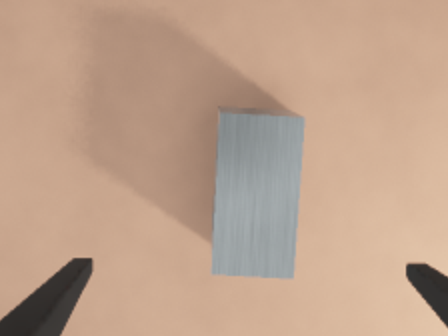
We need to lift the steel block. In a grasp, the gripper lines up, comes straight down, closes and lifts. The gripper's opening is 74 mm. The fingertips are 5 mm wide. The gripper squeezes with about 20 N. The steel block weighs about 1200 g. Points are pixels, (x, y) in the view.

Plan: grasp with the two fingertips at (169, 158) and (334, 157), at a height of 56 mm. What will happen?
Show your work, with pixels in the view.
Way in: clear.
Between the pads: nothing. They close 6 mm short of it.
Answer: The fingers miss it, and close on air.
